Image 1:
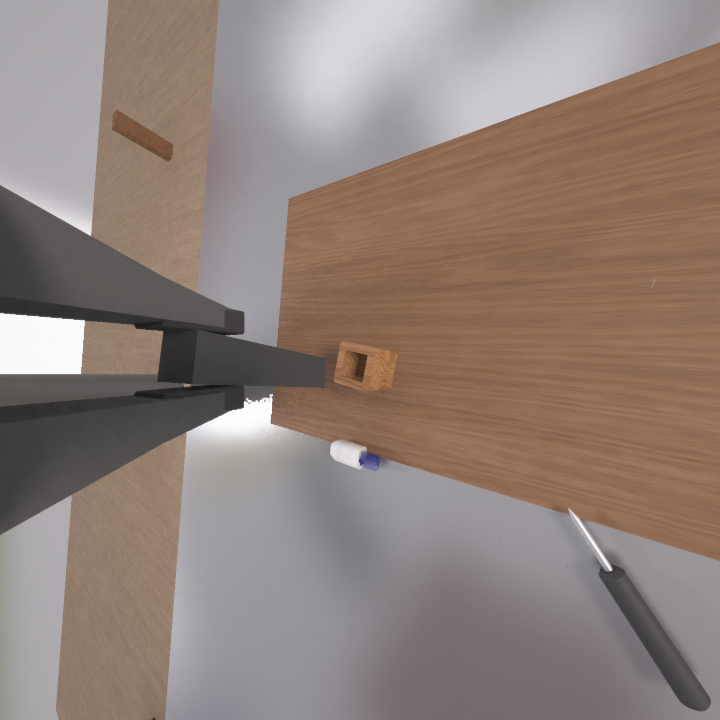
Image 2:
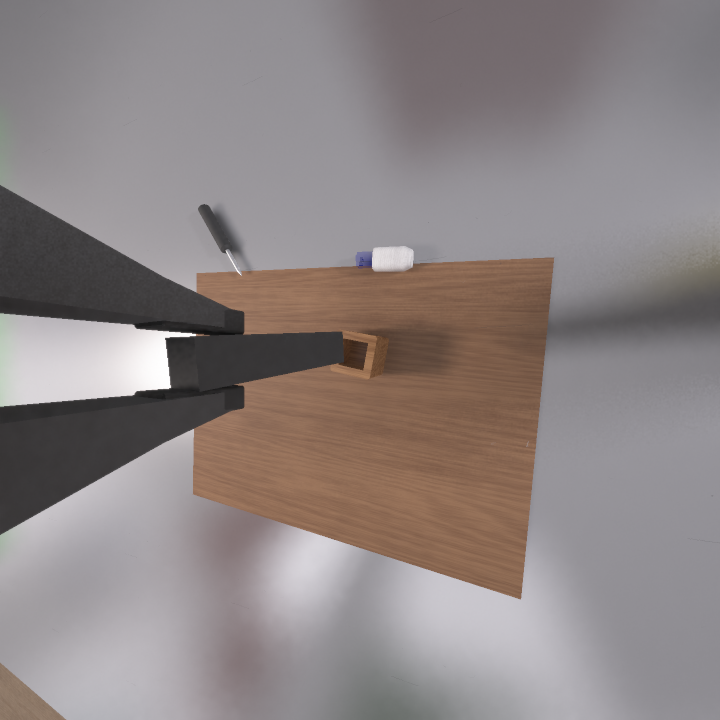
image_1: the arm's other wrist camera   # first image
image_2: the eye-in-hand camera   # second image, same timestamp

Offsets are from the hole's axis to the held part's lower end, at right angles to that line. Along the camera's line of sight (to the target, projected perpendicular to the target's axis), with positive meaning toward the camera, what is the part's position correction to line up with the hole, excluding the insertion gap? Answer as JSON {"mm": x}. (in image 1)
{"mm": 2}

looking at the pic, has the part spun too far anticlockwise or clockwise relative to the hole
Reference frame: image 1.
anticlockwise

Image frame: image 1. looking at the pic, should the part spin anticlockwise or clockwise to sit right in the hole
clockwise

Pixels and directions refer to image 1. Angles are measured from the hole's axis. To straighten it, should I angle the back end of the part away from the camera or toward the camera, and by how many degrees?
Away from the camera, 10 degrees

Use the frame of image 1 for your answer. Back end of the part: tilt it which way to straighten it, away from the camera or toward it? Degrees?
Away from the camera, 10°

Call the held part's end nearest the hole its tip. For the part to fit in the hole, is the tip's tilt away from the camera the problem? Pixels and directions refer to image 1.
Yes

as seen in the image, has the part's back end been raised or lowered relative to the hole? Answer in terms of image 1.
it's been raised.

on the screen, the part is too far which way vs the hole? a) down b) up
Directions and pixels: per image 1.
a
